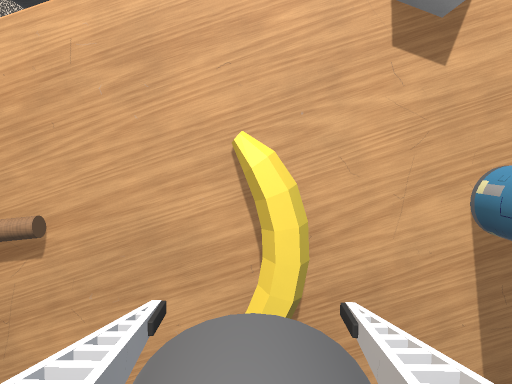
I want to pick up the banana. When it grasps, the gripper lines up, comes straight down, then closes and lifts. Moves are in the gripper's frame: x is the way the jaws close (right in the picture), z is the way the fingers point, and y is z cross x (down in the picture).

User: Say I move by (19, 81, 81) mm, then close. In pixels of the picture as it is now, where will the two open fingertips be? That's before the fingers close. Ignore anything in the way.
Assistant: (223, 365) and (335, 366)

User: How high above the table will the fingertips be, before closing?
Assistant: 15 mm

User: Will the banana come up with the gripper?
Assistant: No
